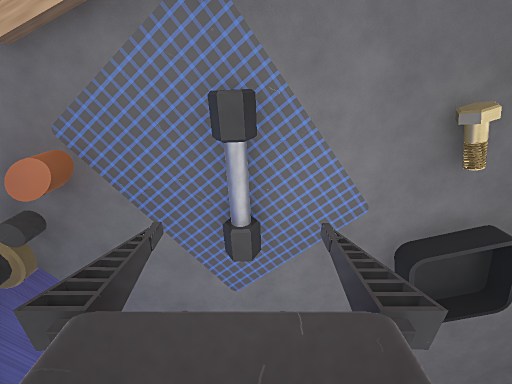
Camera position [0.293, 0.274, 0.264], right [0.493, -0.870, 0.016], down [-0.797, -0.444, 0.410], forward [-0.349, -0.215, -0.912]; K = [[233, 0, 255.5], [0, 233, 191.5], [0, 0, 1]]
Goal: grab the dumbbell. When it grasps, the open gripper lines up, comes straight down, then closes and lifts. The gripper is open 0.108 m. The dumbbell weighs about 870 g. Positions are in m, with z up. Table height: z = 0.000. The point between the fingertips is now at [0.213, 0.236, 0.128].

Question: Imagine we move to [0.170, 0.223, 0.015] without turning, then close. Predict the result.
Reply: It swings in the fingers, since they grip too far from its center of mass.

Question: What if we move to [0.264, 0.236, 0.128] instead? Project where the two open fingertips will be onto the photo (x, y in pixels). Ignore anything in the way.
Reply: [193, 164] and [369, 166]

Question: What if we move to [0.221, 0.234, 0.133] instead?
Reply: [167, 224] and [332, 226]

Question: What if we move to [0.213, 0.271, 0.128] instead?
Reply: [111, 205] and [277, 207]

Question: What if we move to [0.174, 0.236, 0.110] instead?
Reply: [153, 250] and [286, 251]
